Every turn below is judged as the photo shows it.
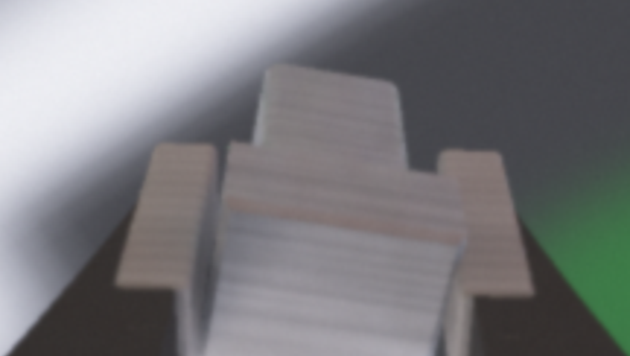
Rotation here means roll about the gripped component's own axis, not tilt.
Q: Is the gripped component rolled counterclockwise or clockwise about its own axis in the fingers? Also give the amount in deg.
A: clockwise, 9°
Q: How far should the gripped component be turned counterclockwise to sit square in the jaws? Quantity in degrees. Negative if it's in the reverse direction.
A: 9
